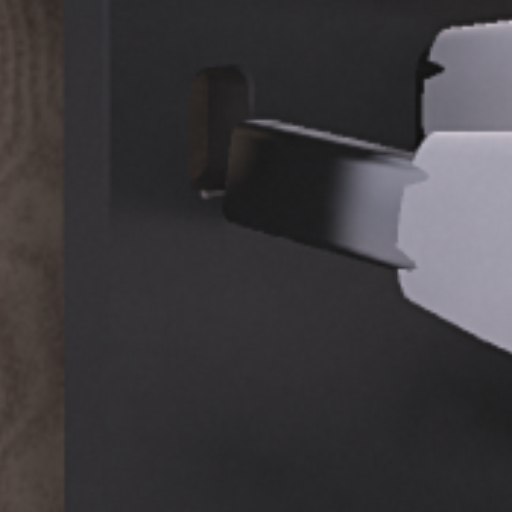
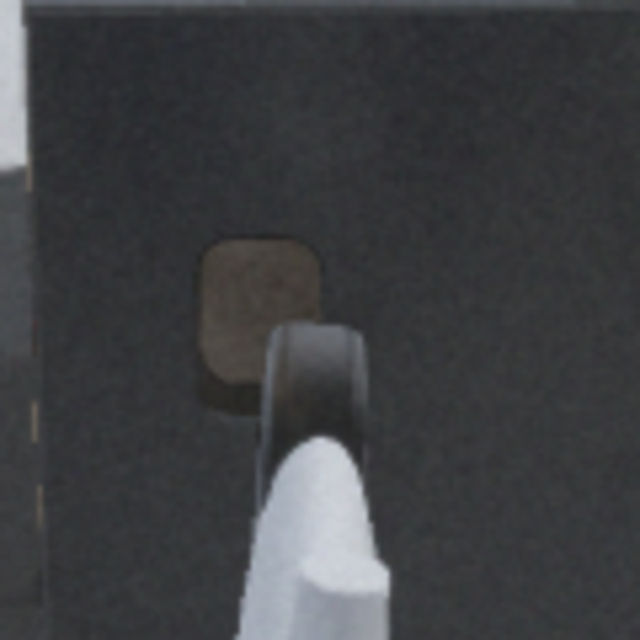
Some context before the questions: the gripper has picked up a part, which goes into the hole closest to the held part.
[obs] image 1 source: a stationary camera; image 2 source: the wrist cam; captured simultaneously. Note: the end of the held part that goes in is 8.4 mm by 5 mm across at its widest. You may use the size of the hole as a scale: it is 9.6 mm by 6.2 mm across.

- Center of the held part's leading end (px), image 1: (249, 171)
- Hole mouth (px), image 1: (221, 130)
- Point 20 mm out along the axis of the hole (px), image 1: (408, 160)
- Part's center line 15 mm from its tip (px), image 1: (385, 206)
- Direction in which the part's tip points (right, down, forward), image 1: [-0.52, -0.16, 0.84]
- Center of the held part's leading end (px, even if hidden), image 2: (310, 395)
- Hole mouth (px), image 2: (260, 330)
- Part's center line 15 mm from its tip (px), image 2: (309, 521)
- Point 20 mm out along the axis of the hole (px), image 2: (257, 474)
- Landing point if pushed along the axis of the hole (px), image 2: (310, 393)
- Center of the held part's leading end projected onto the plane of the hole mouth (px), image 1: (246, 171)

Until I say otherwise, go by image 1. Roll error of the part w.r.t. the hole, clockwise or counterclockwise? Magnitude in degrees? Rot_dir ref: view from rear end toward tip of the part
6° clockwise

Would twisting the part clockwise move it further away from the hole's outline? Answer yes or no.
Yes

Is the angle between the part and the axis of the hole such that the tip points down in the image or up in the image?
Up

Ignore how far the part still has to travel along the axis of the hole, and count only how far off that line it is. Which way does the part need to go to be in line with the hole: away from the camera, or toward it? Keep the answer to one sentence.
It needs to go toward the camera.

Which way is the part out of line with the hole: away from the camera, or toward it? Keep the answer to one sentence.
It is out of line away from the camera.

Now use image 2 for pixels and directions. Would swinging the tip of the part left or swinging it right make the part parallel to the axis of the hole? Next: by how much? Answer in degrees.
0°
